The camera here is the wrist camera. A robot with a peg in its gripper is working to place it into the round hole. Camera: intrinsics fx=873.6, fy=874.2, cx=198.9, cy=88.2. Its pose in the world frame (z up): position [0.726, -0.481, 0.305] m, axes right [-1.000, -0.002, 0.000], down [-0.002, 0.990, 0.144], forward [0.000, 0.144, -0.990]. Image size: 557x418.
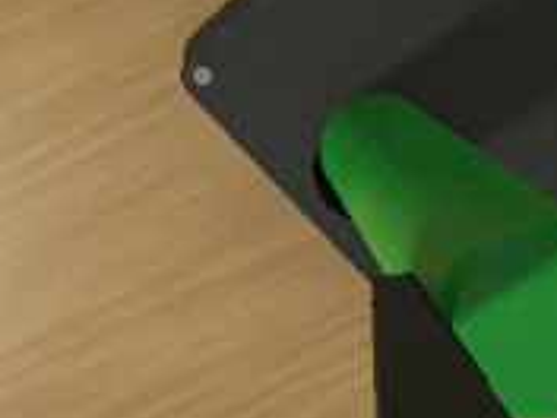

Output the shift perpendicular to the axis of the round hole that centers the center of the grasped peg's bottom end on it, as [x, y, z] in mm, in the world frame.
[1.1, 5.6, 0.0]
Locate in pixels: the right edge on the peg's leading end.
(422, 147)
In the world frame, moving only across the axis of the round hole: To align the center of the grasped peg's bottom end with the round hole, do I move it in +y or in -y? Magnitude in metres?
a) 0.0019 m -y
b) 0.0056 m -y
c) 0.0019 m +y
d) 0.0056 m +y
d
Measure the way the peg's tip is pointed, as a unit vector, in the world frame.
[0.00, 0.00, -1.00]
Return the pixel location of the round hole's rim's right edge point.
(424, 169)
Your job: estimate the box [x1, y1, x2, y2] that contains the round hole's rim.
[313, 114, 424, 223]
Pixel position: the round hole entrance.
(369, 169)
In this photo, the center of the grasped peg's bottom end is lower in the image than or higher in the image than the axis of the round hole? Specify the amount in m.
higher, 0.0056 m
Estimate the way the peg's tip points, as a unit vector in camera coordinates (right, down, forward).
[0.00, -0.14, 0.99]
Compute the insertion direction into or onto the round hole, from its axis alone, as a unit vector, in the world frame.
[0.00, 0.00, -1.00]
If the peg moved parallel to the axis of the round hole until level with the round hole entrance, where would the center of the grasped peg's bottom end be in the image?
(374, 147)
